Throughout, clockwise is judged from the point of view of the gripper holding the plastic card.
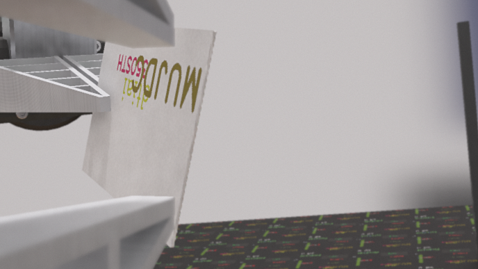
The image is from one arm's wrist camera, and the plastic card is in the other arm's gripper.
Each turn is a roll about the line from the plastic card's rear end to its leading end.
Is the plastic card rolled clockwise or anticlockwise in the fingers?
anticlockwise

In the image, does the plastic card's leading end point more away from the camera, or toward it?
toward

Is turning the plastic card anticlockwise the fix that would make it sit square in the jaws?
no
